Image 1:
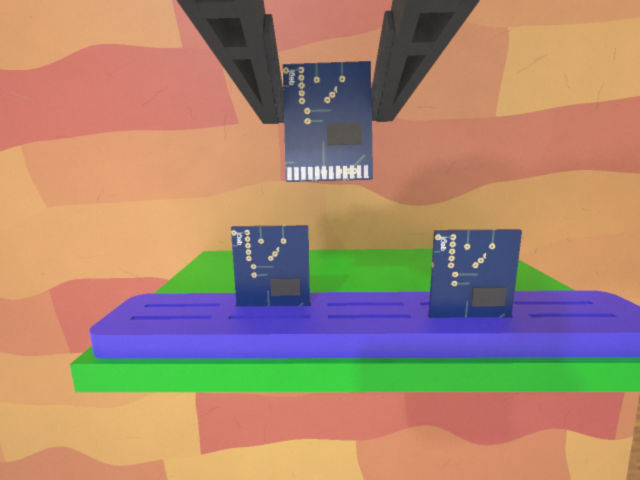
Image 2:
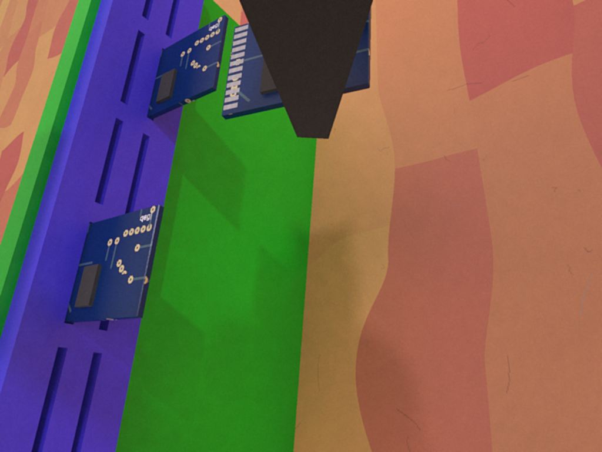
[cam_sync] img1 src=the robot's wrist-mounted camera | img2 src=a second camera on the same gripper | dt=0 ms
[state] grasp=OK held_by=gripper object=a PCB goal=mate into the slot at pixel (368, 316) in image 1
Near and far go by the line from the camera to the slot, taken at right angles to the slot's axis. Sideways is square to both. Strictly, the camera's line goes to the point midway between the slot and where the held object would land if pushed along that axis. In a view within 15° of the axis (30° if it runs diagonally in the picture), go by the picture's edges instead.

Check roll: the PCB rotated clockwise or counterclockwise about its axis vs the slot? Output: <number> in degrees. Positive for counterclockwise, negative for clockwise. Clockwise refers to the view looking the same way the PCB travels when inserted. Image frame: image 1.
0
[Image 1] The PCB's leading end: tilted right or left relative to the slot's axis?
Right
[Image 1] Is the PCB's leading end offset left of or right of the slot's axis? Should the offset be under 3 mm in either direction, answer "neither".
Left
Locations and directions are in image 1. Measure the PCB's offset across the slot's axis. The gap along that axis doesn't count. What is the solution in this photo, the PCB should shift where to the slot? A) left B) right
B
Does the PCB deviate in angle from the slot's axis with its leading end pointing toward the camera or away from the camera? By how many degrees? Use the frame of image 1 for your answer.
Toward, 12°
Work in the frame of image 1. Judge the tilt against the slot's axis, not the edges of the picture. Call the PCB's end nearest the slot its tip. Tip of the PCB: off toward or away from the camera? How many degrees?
Toward, 12°
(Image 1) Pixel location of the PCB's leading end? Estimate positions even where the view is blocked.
(329, 180)
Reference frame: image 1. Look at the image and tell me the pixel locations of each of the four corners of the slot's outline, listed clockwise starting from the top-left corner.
(327, 314), (409, 314), (411, 317), (327, 318)
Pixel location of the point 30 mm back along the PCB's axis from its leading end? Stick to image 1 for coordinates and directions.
(326, 75)
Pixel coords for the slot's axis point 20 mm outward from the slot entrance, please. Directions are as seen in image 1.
(370, 255)
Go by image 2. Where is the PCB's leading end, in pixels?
(229, 72)
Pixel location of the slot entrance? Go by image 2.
(109, 160)
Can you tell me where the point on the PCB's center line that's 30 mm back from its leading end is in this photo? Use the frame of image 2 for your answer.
(353, 39)
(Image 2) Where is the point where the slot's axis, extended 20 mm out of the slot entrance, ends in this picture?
(156, 141)
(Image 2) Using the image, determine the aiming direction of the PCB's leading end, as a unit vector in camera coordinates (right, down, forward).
[-0.91, 0.09, 0.40]
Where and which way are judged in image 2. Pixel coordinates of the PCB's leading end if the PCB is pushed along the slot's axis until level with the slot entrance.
(120, 122)
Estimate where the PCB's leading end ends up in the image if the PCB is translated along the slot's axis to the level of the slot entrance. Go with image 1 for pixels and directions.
(330, 315)
